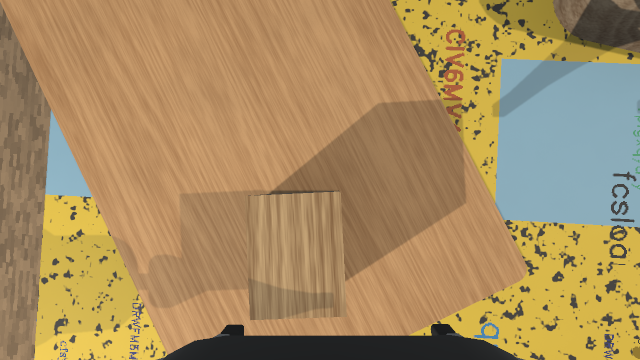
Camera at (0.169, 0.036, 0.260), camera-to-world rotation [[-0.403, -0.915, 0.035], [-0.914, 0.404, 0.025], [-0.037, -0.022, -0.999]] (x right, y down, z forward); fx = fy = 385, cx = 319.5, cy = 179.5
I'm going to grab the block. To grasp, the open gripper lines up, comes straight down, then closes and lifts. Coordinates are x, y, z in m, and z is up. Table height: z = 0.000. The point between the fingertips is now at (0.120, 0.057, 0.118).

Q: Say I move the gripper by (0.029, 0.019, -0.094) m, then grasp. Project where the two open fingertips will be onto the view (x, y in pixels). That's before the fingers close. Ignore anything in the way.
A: (232, 244) and (343, 243)

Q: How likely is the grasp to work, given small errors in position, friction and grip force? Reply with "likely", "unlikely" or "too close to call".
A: too close to call

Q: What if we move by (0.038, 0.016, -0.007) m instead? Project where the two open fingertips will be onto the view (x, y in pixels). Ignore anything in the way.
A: (173, 253) and (347, 251)

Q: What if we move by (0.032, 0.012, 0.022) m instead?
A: (153, 281) and (369, 279)

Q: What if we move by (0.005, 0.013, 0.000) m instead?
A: (205, 334) and (391, 334)

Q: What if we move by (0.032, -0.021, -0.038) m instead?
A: (277, 223) and (423, 221)
